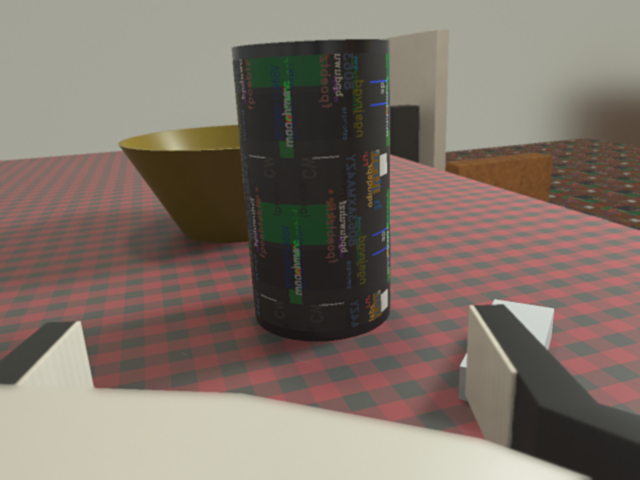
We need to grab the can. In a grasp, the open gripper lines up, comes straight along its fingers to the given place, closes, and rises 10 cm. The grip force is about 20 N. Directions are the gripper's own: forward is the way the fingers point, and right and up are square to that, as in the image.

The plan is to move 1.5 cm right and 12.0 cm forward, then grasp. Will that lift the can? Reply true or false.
false

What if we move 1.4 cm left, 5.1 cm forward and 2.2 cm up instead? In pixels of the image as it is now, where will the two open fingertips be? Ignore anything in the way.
(102, 191) and (365, 179)
